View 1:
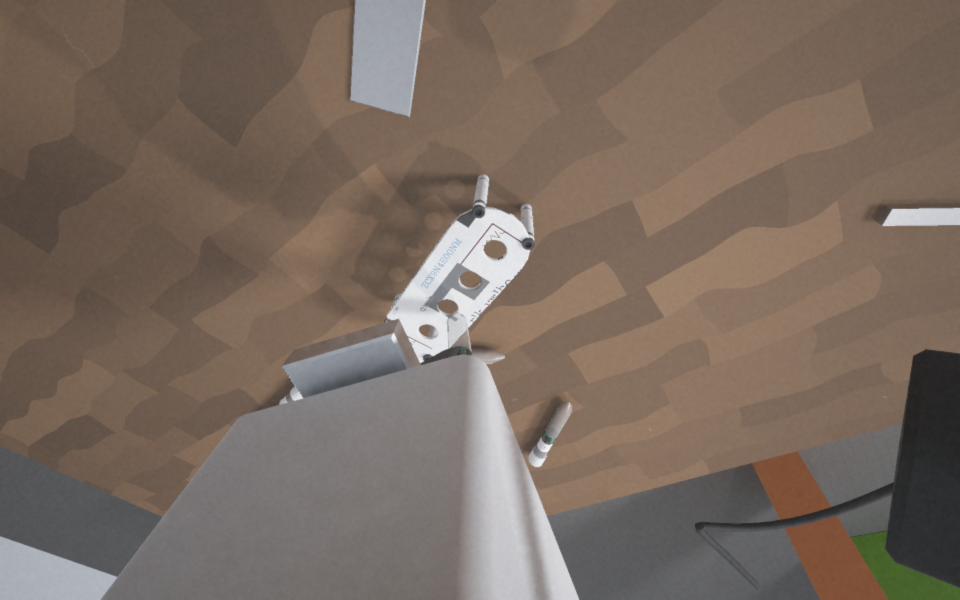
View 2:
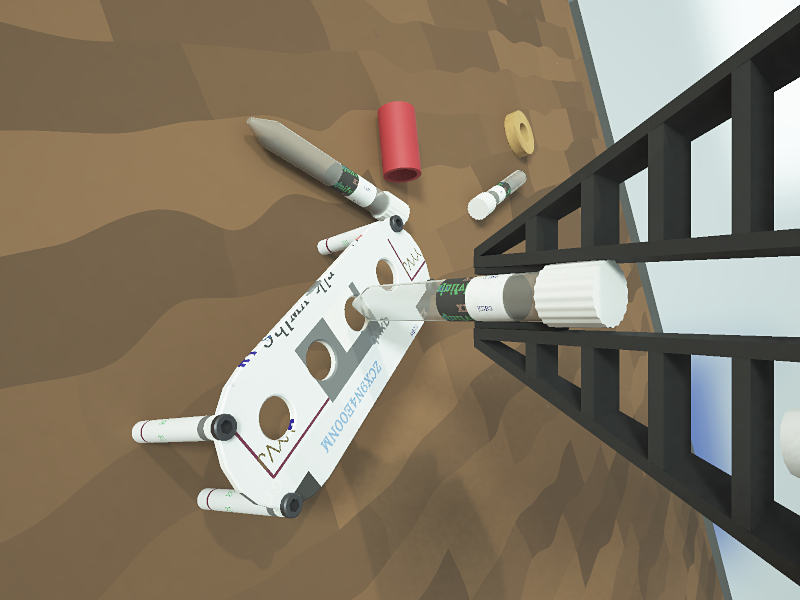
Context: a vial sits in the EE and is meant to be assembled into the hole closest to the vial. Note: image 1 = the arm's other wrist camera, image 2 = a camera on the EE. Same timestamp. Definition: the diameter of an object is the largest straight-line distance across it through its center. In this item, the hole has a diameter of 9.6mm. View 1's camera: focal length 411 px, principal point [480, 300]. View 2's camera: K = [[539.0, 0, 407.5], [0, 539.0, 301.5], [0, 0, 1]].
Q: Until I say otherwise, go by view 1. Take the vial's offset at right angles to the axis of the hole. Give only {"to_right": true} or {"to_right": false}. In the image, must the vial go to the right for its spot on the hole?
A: {"to_right": false}
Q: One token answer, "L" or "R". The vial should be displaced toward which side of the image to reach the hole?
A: L
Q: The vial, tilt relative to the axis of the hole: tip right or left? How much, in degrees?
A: left, 7.0 degrees
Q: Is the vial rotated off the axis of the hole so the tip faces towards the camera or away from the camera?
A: away
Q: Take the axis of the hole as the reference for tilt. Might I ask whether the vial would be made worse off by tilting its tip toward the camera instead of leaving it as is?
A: No
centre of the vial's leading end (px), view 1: [455, 313]
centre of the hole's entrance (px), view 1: [447, 308]
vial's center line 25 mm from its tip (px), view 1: [458, 342]
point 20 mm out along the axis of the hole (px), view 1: [441, 337]
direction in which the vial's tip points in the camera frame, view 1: [-0.10, -0.43, 0.90]
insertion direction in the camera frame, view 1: [0.06, -0.61, 0.79]
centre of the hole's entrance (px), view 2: [358, 313]
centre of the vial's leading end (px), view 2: [355, 304]
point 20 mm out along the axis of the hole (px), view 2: [418, 300]
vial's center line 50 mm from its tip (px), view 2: [509, 297]
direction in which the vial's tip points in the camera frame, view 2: [-0.65, 0.03, 0.76]
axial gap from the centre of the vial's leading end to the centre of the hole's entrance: 2.8 mm
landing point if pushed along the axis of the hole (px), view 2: [347, 305]
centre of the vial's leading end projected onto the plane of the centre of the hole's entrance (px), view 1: [456, 309]
